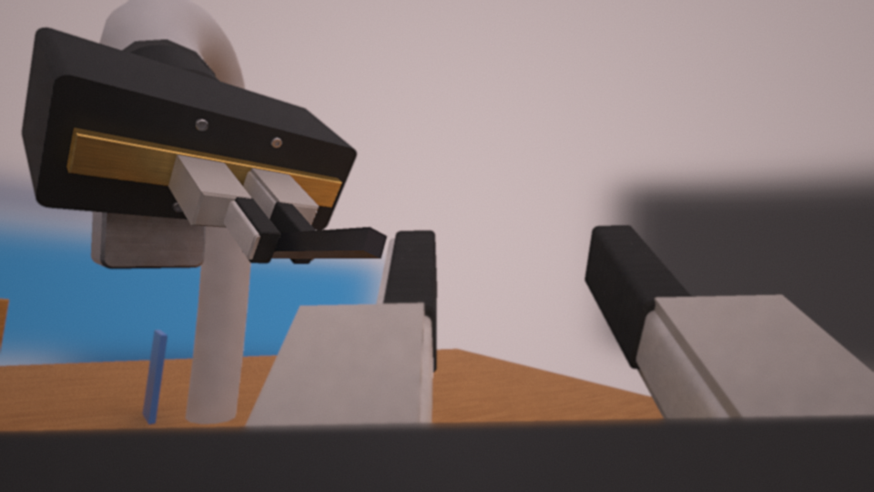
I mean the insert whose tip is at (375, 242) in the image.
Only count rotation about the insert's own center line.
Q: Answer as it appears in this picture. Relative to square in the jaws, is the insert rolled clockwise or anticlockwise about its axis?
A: clockwise
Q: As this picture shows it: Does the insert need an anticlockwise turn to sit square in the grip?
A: yes
